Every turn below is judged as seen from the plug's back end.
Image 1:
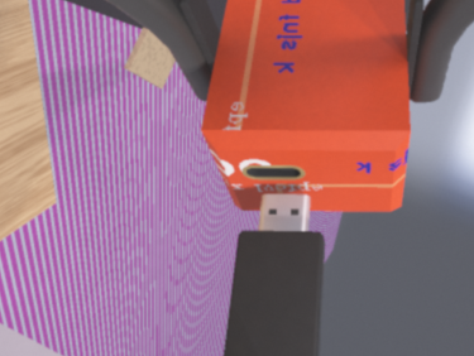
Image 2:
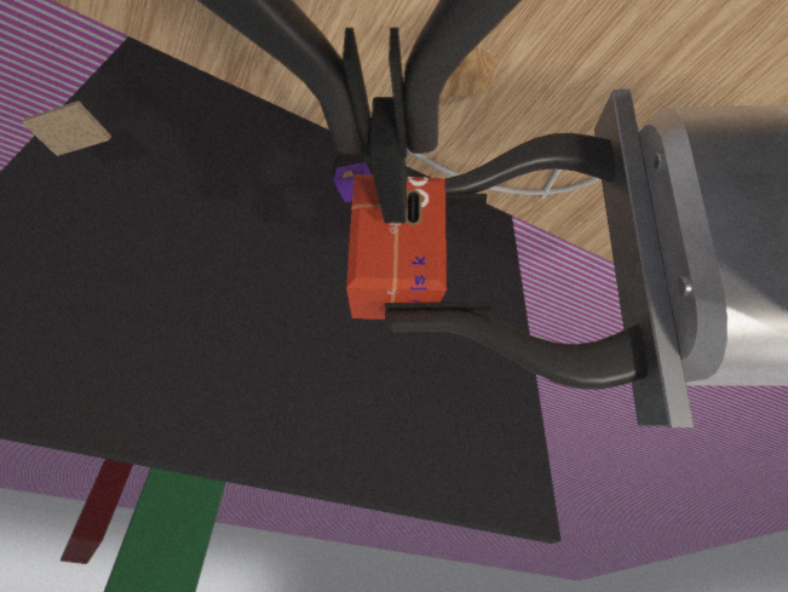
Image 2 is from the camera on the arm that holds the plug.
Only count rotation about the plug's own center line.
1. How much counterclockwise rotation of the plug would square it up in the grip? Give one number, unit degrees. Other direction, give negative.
0
